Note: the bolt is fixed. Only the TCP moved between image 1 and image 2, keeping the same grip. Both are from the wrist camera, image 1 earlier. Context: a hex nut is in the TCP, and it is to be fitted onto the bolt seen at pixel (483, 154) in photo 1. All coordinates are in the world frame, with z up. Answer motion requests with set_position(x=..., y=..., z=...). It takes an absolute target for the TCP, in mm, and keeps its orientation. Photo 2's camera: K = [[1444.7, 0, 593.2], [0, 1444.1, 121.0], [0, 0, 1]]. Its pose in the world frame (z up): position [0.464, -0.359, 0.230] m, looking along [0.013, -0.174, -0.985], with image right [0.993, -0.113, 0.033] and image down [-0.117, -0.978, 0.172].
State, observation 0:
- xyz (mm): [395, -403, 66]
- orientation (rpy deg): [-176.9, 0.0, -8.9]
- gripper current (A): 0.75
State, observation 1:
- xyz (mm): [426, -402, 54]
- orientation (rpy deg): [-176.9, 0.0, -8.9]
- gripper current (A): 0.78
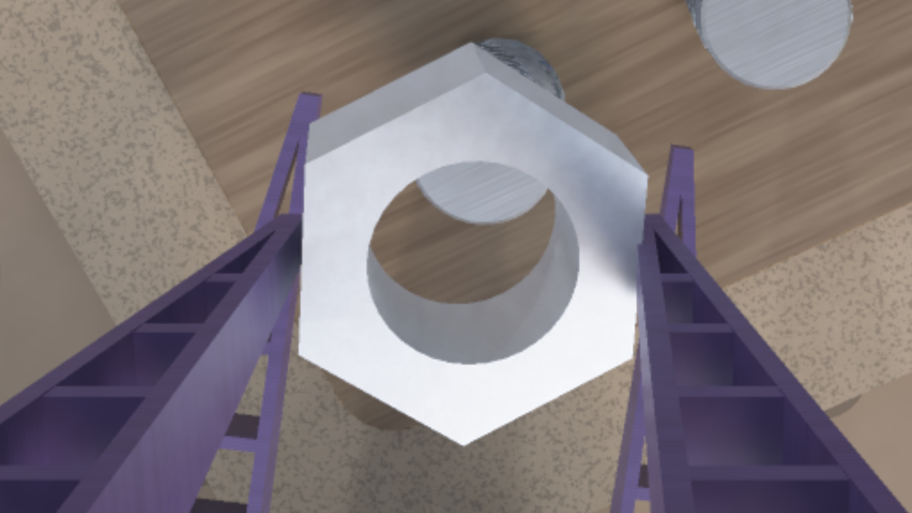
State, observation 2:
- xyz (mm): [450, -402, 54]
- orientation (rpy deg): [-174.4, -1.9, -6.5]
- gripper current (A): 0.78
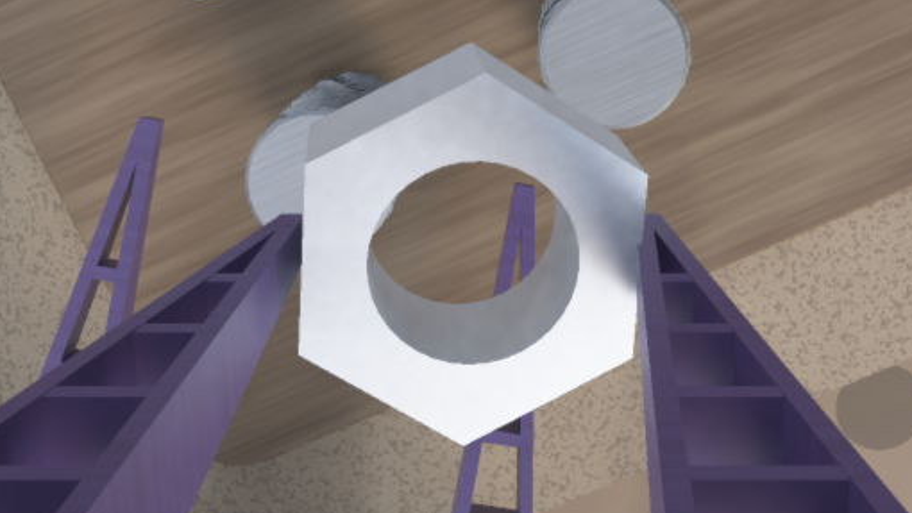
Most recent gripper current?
0.78 A
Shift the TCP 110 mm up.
set_position(x=450, y=-402, z=164)
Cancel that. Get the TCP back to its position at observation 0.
set_position(x=395, y=-403, z=66)
